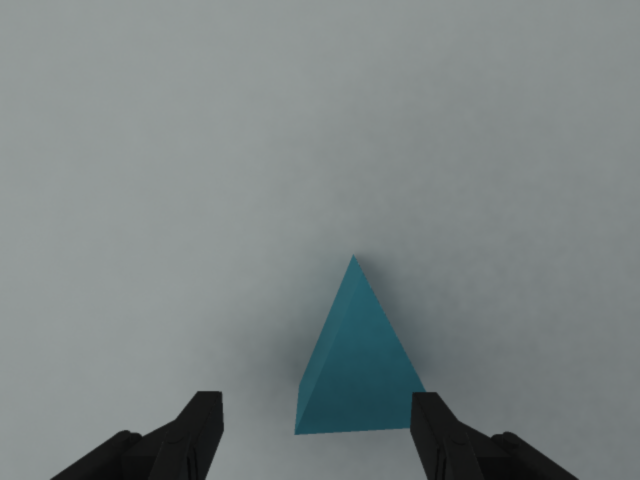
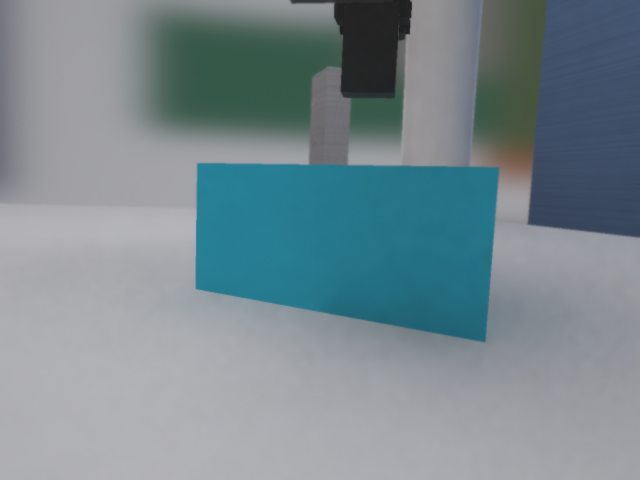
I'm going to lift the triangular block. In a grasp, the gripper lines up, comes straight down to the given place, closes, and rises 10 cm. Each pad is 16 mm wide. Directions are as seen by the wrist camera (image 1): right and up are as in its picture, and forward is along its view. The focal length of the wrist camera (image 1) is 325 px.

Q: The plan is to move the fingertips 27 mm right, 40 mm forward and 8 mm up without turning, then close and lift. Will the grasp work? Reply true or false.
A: true

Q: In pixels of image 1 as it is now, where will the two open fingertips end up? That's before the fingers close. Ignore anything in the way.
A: [302, 350] and [442, 350]

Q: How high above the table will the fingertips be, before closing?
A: 18 mm

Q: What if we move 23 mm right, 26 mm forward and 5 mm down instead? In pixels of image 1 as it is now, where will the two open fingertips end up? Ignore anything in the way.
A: [292, 392] and [446, 392]

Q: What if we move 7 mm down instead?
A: [223, 429] and [411, 430]

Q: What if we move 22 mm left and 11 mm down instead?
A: [161, 441] and [349, 442]

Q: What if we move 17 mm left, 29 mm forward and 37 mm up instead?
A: [205, 294] and [356, 295]
